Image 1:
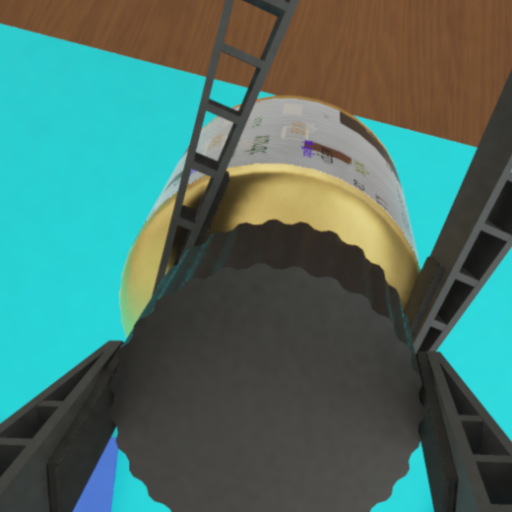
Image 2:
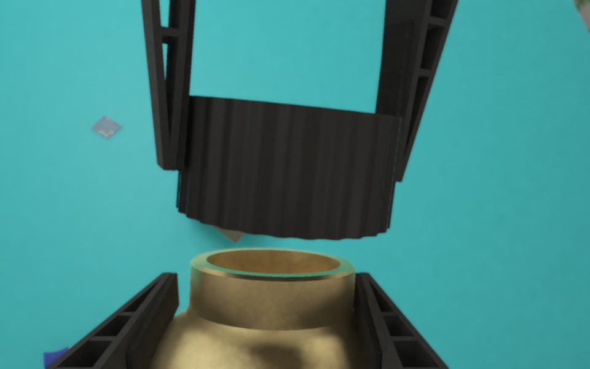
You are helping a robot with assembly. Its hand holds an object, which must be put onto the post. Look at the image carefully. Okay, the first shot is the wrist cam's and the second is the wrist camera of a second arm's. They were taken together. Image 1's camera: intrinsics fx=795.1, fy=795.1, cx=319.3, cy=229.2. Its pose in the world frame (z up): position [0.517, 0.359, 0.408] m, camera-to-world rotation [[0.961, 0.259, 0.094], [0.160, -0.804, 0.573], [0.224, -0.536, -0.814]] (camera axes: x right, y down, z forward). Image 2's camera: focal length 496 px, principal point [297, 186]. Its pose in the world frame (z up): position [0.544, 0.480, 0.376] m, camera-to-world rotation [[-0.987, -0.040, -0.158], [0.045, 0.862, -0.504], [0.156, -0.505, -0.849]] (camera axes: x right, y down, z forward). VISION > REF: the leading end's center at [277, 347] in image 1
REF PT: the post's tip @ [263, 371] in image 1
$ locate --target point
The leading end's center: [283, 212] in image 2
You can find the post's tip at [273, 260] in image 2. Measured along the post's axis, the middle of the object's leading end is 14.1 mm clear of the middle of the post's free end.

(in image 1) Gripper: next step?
Tilt the object's rear end 7 deg away from the camera, pivoting on its leading end. Shift the object 2.1 mm left and 15.2 mm away from the camera. Then push it straight on.
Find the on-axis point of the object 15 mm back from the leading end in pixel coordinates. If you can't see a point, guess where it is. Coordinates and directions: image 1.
[271, 384]
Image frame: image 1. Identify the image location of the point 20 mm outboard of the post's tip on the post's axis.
[255, 430]
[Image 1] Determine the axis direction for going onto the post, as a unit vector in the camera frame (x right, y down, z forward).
[0.02, -0.39, 0.92]
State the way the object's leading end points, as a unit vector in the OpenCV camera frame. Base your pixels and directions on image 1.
[0.02, -0.28, 0.96]
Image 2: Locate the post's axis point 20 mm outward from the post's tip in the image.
[277, 185]
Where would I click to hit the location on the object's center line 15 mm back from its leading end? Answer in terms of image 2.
[290, 149]
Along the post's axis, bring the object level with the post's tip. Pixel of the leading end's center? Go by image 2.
[281, 271]
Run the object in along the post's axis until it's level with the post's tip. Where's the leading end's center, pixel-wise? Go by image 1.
[282, 310]
